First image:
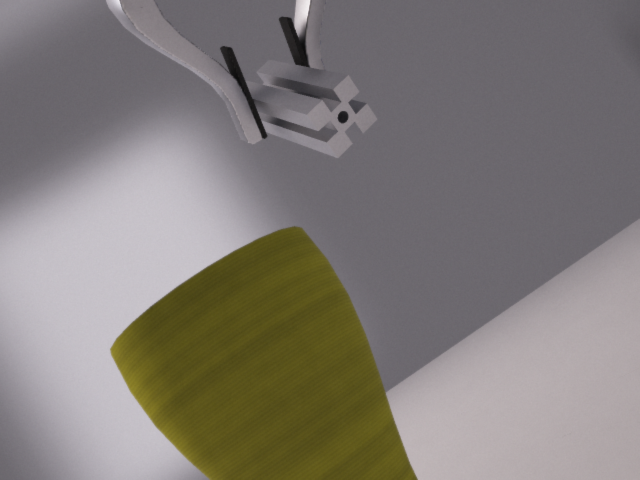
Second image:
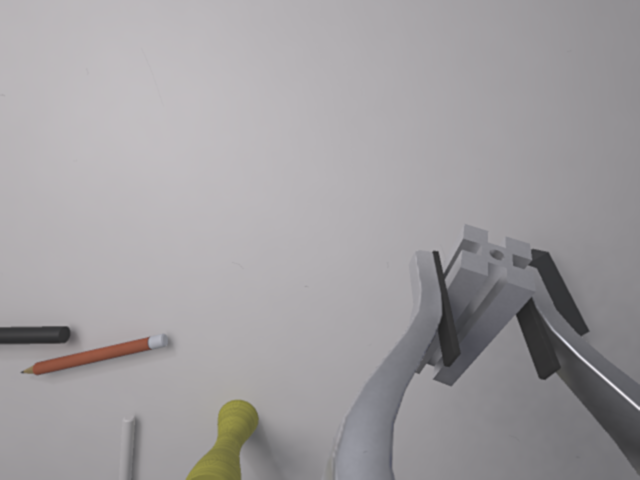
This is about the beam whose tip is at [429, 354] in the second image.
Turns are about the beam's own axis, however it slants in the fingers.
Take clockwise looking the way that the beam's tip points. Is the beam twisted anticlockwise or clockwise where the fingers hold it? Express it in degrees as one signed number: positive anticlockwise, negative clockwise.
-15

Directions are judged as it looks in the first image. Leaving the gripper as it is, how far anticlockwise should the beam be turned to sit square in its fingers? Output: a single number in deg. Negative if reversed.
-15

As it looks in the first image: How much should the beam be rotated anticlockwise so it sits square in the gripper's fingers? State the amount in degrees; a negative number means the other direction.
-15

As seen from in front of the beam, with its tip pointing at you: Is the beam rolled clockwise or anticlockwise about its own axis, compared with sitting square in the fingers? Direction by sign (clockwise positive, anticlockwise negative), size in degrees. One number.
-15
